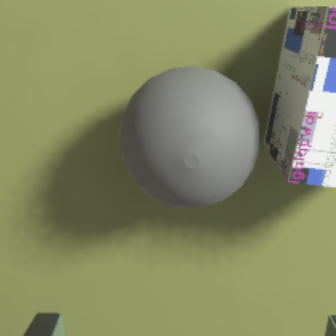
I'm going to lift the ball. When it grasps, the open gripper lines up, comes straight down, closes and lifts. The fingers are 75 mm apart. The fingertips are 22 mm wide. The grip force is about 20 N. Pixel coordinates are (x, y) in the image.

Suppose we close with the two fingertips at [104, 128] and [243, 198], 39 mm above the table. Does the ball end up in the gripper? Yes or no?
Yes
